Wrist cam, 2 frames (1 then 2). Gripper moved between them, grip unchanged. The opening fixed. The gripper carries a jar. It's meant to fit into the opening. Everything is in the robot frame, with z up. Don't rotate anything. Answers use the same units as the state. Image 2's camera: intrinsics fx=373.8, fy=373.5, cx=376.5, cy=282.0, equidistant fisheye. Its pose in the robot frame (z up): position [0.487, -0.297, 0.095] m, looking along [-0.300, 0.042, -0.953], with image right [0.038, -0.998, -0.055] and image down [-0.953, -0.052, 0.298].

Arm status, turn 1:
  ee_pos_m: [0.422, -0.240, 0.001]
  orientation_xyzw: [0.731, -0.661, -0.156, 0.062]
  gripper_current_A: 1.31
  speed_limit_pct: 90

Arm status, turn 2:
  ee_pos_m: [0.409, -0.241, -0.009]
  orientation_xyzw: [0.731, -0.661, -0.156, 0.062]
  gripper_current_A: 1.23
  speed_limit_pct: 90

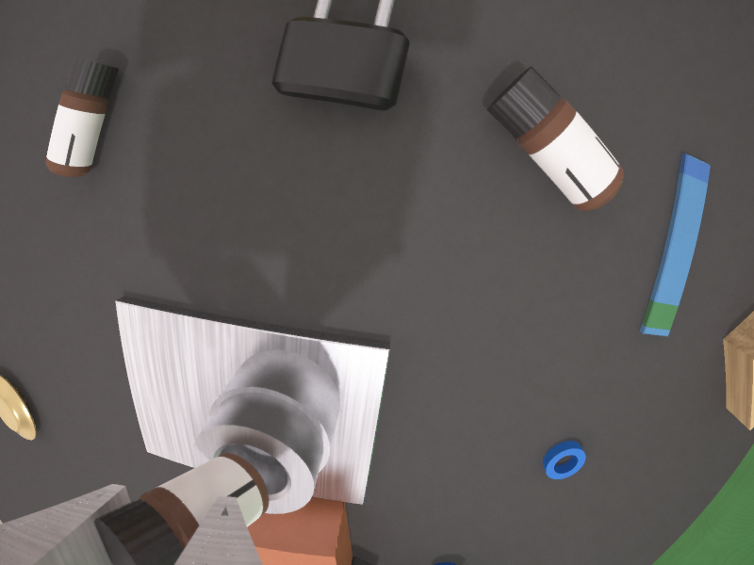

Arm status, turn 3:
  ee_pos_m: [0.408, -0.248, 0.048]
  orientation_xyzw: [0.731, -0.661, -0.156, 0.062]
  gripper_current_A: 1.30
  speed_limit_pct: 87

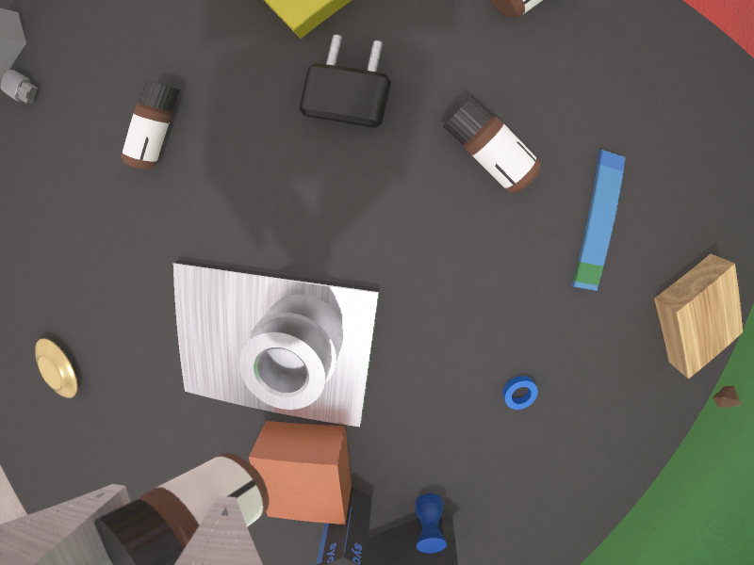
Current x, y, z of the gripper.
[0.408, -0.248, 0.048]
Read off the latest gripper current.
1.30 A
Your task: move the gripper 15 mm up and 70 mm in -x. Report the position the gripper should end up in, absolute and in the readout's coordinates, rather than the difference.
[0.338, -0.248, 0.063]
